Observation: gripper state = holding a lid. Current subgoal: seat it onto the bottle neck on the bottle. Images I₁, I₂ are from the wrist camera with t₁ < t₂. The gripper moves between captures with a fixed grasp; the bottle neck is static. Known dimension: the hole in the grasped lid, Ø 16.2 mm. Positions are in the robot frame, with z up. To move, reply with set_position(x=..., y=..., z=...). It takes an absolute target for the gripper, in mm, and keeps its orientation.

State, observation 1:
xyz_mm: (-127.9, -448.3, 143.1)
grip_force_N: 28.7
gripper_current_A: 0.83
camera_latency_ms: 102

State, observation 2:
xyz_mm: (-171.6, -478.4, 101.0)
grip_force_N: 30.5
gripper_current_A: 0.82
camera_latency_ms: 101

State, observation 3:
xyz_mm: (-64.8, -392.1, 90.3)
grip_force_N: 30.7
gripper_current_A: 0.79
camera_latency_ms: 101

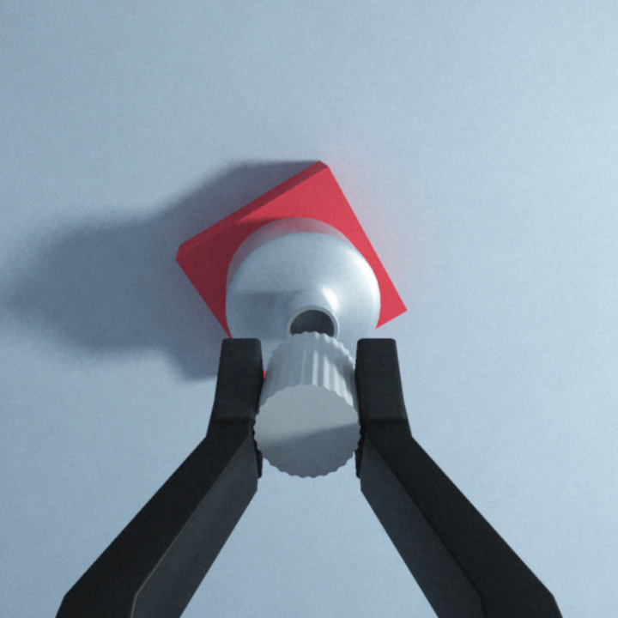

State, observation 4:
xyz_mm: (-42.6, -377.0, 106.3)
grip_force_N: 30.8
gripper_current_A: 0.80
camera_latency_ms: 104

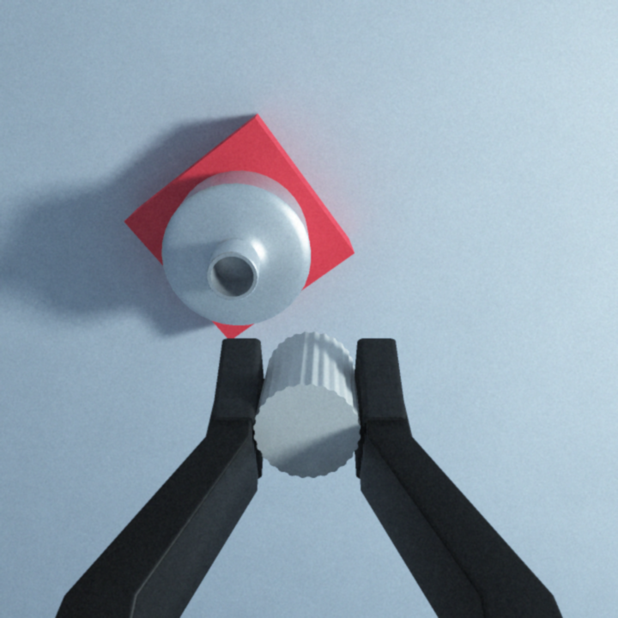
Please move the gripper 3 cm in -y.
set_position(x=-42.6, y=-407.0, z=106.3)
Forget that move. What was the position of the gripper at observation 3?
(-64.8, -392.1, 90.3)
